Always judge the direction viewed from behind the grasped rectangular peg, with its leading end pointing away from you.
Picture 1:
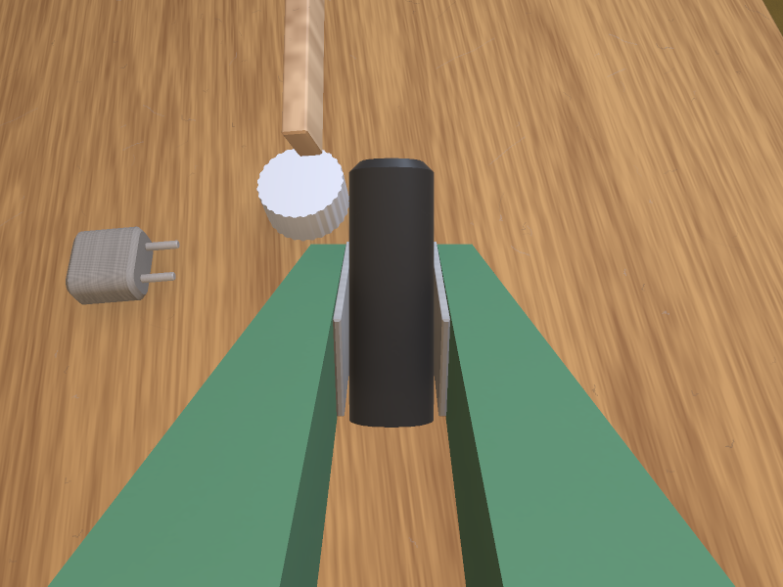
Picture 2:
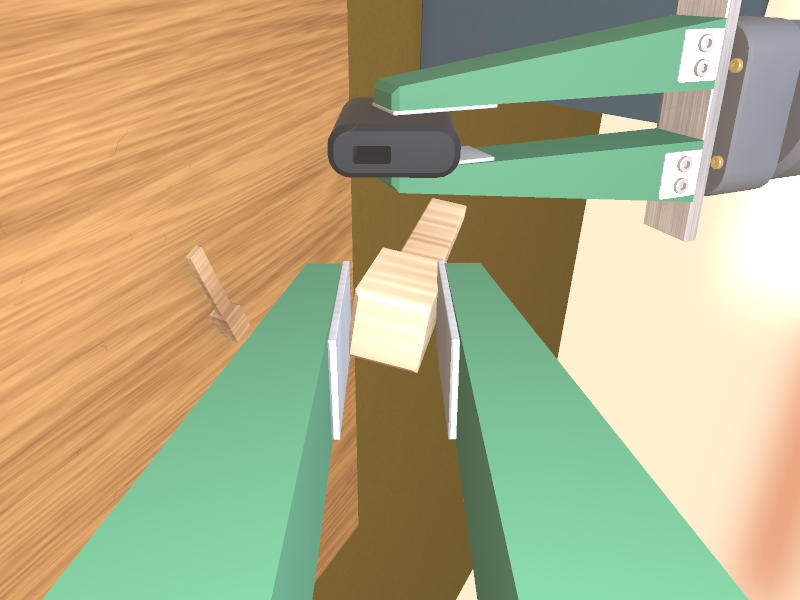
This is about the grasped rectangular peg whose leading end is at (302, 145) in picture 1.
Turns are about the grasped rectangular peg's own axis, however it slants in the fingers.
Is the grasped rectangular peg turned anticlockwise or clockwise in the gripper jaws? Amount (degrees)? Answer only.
9.5 degrees clockwise
